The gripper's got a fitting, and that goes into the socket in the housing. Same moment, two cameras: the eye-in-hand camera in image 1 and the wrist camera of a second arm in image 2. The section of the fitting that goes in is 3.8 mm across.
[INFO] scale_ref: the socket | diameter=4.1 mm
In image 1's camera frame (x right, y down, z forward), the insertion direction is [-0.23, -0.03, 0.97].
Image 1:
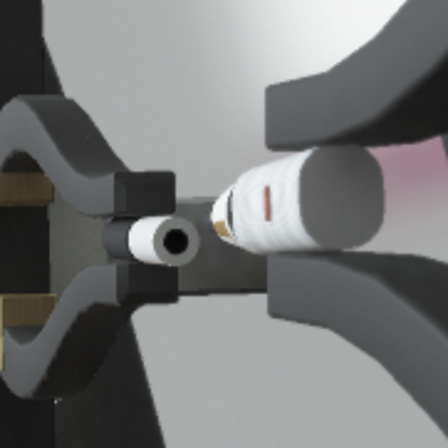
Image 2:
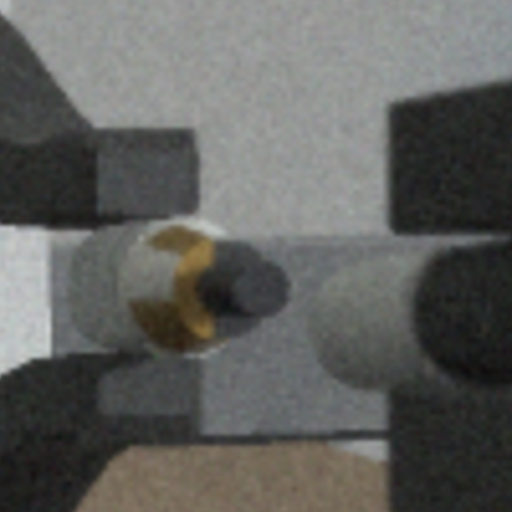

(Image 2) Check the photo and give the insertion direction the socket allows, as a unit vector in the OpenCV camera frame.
[0.23, -0.03, -0.97]

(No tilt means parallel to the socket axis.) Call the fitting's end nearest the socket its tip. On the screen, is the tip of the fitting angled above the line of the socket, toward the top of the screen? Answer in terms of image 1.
No

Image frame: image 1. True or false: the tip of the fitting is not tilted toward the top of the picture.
True

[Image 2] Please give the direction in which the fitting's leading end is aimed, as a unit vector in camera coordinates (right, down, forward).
[0.13, 0.02, -0.99]

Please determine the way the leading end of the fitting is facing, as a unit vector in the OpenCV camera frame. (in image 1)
[-0.12, 0.02, 0.99]

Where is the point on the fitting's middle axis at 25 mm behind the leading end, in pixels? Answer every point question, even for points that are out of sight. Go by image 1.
(260, 212)

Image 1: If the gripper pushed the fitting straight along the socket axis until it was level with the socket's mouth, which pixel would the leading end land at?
(168, 220)

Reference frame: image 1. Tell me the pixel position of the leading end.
(217, 221)

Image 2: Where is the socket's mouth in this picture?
(371, 326)

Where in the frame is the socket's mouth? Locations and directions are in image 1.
(176, 241)

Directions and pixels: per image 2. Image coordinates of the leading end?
(262, 289)

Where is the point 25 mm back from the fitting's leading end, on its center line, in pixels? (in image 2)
(192, 288)

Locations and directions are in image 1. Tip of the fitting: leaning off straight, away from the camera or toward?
Away

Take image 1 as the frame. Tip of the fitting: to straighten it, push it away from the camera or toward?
Toward

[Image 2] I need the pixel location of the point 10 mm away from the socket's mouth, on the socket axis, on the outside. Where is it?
(314, 332)

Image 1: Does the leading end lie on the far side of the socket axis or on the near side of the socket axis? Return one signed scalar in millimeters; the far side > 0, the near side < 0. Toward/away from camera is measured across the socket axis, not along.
-1.3

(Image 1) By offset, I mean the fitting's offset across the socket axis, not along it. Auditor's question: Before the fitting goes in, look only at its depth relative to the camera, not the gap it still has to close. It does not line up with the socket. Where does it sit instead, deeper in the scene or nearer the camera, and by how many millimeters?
Nearer the camera, 1.3 mm

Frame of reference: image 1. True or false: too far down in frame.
False

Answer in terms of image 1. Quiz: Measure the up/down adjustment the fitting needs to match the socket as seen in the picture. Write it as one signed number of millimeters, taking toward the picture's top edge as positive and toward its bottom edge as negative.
-3.2 mm

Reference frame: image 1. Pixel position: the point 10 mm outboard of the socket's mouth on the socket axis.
(195, 243)

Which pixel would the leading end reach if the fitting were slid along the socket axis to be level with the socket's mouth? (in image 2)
(389, 269)

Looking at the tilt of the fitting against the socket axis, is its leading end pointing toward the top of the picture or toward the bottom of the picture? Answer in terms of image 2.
down

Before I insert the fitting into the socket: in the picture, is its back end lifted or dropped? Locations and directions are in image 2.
Lifted

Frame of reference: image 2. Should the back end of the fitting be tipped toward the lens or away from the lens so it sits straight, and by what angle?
Toward the lens, 6.4°

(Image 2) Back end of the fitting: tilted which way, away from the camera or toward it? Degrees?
Away from the camera, 6.4°
